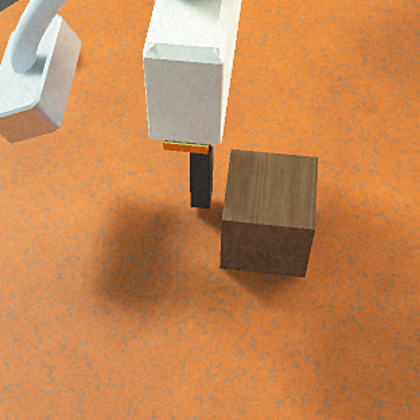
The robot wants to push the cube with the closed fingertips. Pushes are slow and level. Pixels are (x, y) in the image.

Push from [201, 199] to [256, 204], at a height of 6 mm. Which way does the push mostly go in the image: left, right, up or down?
right

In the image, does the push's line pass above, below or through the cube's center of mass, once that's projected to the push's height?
Above it

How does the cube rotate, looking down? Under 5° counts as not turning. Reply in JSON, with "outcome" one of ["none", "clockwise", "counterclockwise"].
{"outcome": "clockwise"}
